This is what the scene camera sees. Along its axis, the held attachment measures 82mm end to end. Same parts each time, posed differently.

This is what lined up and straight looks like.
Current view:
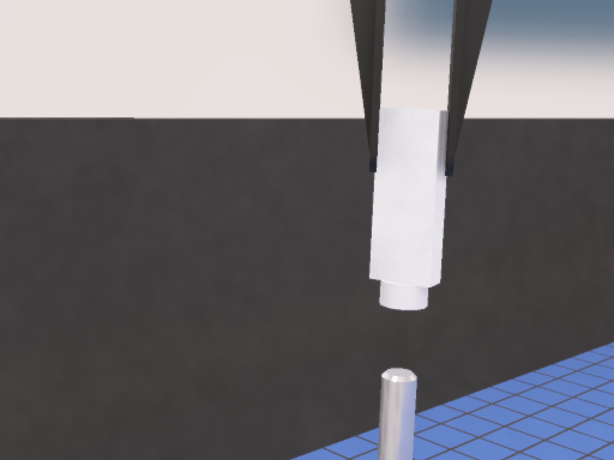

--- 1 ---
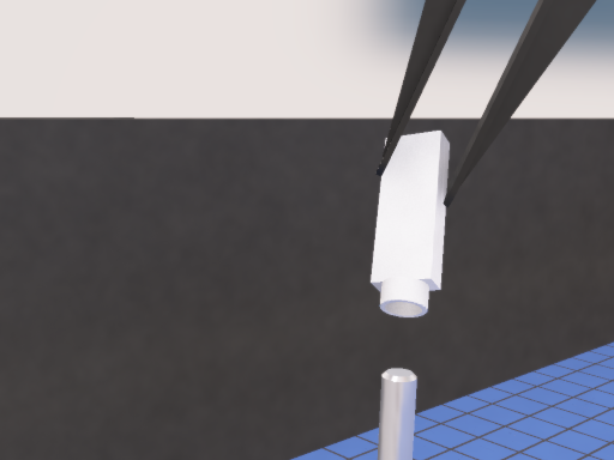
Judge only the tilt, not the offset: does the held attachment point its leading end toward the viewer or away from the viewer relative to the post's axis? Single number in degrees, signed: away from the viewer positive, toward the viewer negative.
-34.7

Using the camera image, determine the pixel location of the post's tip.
[399, 372]

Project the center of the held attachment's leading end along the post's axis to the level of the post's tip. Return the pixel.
[399, 374]

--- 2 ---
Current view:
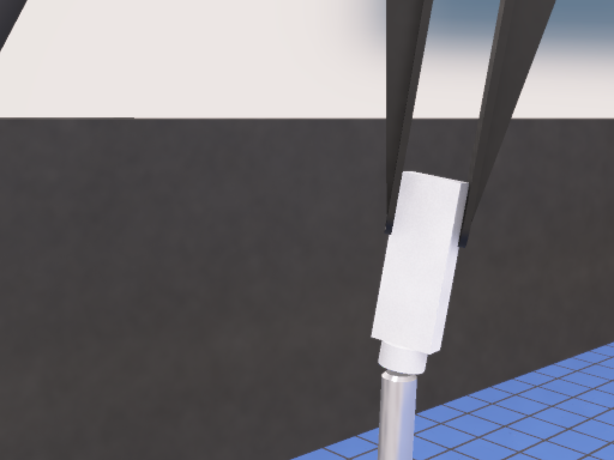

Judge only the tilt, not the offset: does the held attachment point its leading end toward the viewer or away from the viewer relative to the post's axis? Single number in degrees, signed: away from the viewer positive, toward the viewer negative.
-1.8

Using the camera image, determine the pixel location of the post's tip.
[399, 372]

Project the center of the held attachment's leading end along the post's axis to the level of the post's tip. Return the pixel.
[400, 370]

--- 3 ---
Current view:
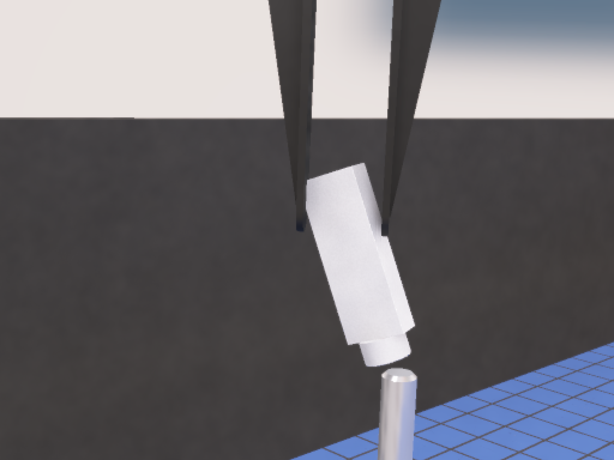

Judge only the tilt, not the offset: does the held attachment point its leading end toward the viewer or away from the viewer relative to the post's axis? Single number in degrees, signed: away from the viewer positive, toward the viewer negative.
-4.7

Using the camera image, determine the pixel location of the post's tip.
[399, 372]

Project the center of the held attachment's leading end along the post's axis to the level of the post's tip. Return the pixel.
[387, 372]

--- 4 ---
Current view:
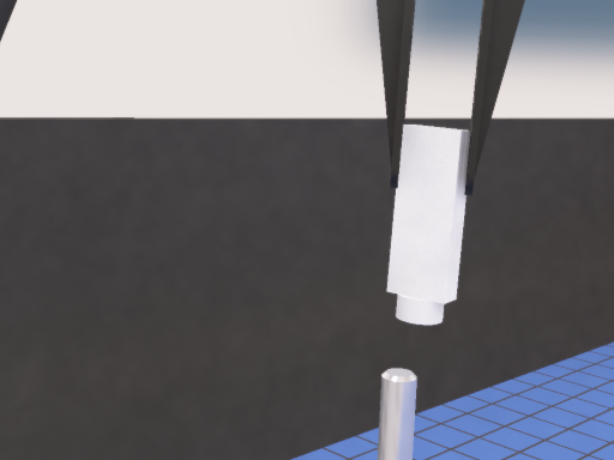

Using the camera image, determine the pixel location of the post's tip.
[399, 372]

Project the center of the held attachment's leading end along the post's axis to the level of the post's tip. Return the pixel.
[416, 368]

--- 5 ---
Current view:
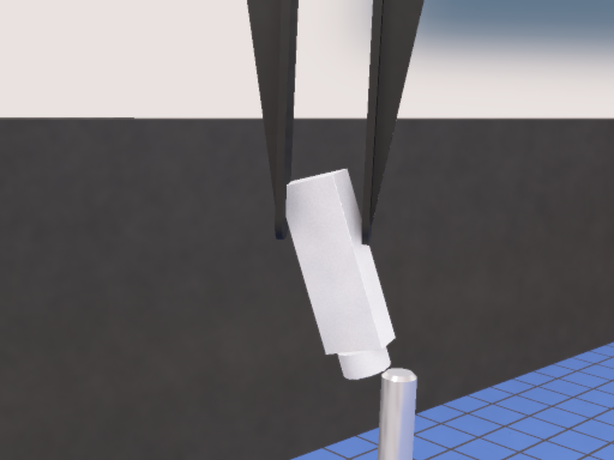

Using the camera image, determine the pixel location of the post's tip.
[399, 372]

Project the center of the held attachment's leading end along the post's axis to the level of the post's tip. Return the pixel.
[366, 379]

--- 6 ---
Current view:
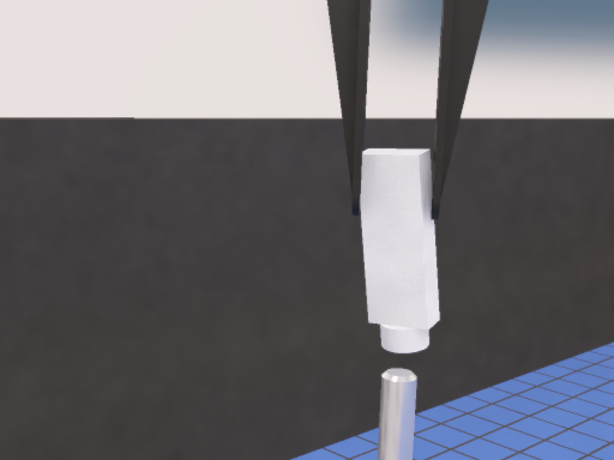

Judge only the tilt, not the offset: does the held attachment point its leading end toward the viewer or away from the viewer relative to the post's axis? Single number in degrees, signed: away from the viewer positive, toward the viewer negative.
6.2

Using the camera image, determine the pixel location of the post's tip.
[399, 372]

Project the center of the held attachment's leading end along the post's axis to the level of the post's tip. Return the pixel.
[403, 374]

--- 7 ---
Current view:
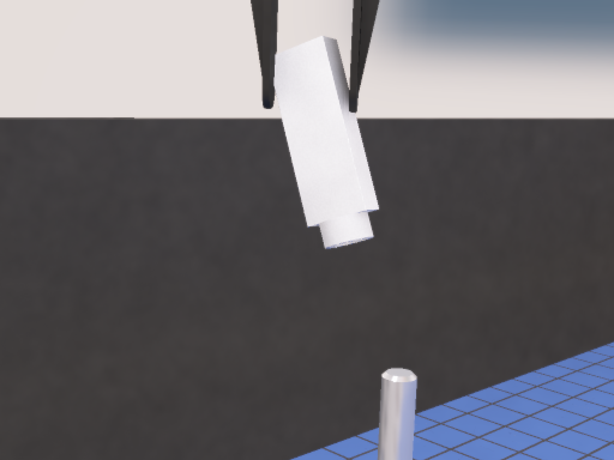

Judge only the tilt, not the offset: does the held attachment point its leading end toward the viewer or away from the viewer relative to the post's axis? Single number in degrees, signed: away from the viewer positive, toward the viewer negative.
-12.8

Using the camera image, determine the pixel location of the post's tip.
[399, 372]

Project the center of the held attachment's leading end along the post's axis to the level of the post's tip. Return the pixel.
[342, 382]
